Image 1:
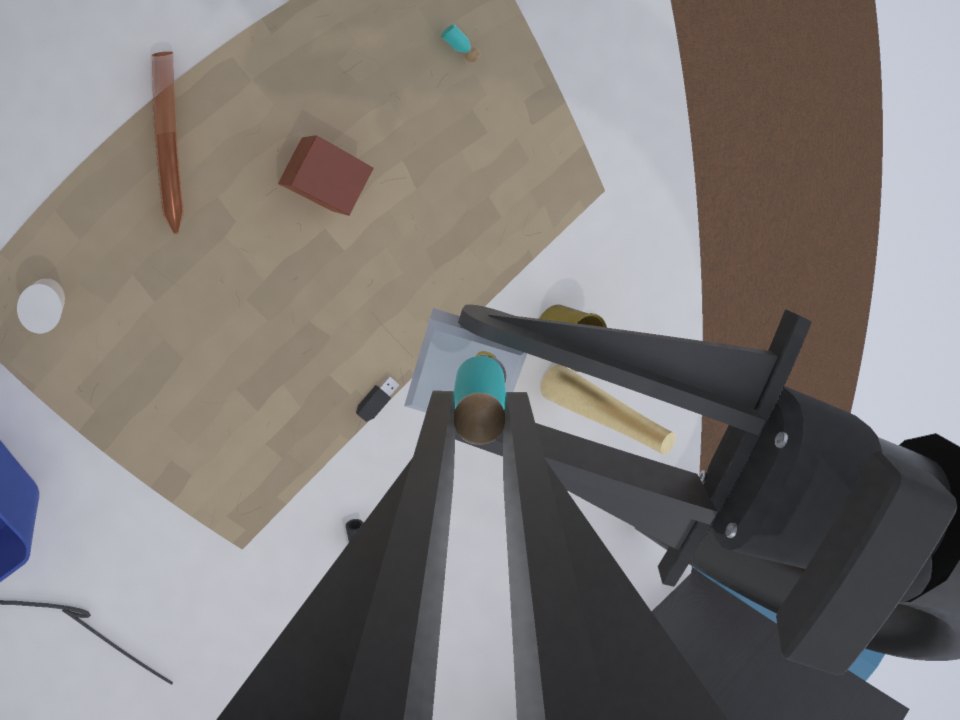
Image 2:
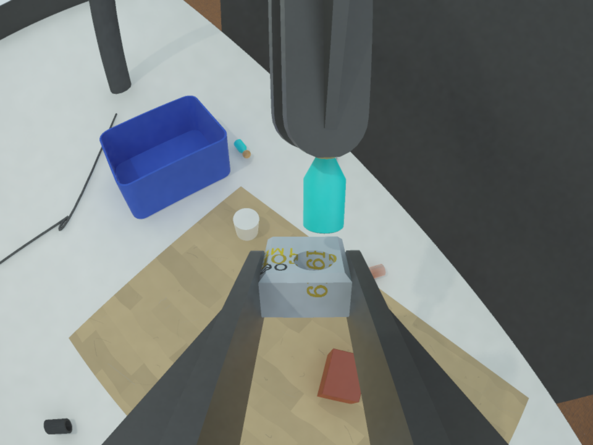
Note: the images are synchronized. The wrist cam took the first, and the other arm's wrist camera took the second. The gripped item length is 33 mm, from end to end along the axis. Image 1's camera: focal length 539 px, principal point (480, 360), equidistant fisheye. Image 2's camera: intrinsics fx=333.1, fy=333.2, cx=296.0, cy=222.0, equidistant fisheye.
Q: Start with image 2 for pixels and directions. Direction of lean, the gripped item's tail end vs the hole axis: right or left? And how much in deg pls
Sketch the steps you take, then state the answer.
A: Leading end at (323, 226)
20 mm back along its center line: (325, 165)
If it were straight, that would be at (324, 165)
The difference has a component of 1.0 px right
At about 3.3 px/mm, that's 1.0 / 3.3 = 0.3 mm
Its tail end leans asin(0.3 / 20) = 1° that way, so its leading end points left
Final answer: 1° right
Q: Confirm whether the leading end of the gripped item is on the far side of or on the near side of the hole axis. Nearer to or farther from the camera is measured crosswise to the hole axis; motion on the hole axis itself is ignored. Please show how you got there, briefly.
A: Image 2: leading end at (323, 226), hole at (313, 260)
Image 1: leading end at (480, 378), hole at (483, 376)
Let g be the gap along the axis, d the offset away from image 2's camera, and s the offset to the right in image 2
s ≈ 3.0 mm
In image 2 it looks 10.9 mm out along the axis: 0.87 g + 0.49 d - 0.01 s = 10.9
In image 1 it looks -1.0 mm across the axis (right is positive): -0.92 d + 0.4 s = -1.0
Solving: g = 11.2 mm, d = 2.4 mm
Final answer: far side
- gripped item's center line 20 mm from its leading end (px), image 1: (479, 406)
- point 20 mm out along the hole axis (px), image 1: (485, 403)
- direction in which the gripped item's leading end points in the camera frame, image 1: [0.00, -0.30, 0.95]
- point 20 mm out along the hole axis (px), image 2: (314, 202)
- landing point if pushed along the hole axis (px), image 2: (322, 256)
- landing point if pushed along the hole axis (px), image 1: (479, 365)
